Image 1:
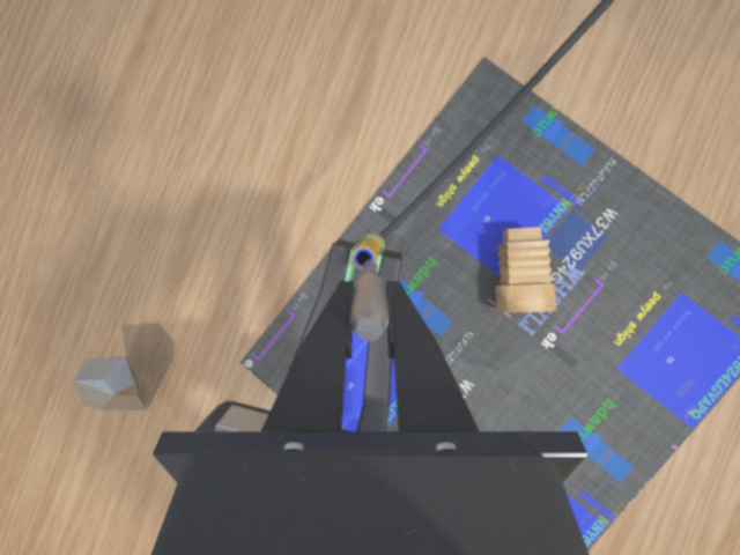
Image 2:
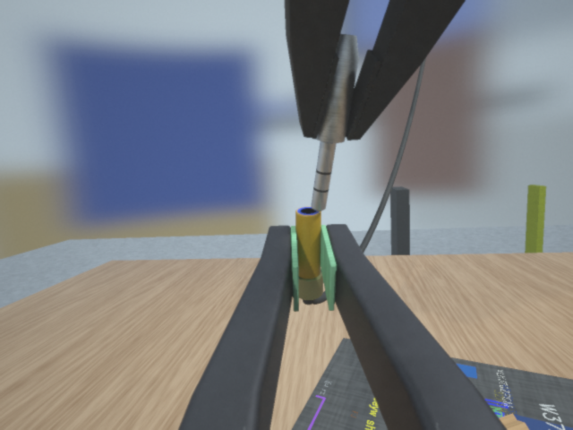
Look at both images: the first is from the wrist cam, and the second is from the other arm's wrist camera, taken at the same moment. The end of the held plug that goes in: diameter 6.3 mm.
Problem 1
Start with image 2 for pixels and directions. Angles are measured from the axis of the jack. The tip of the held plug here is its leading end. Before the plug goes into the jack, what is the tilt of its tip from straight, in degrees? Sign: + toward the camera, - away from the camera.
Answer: -4°

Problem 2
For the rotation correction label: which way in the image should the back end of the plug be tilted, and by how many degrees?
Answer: Left, 7°

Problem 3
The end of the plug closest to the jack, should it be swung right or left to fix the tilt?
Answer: It should be swung right.

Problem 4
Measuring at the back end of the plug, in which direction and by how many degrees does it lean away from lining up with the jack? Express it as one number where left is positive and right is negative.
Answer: -7°

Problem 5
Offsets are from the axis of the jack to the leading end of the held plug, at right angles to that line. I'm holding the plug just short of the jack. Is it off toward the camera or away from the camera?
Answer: It's off toward the camera.

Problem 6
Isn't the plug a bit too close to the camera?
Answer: Yes

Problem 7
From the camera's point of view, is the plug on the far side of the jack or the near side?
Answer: The near side

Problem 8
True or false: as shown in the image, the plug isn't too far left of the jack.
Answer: True
